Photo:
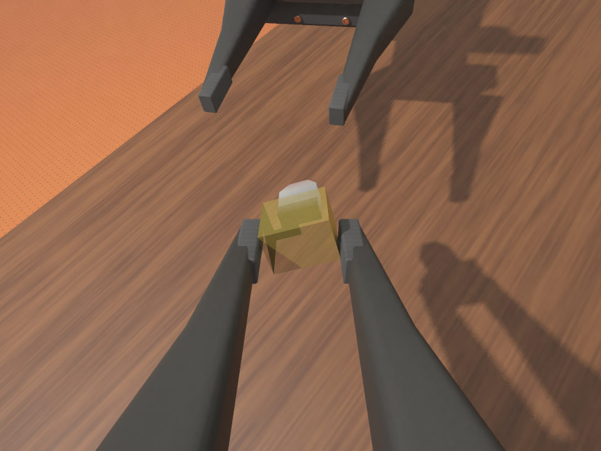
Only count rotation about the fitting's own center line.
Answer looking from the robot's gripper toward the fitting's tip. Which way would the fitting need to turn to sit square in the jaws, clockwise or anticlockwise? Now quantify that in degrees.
17° clockwise

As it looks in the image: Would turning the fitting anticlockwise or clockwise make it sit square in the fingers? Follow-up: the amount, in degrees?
17° clockwise
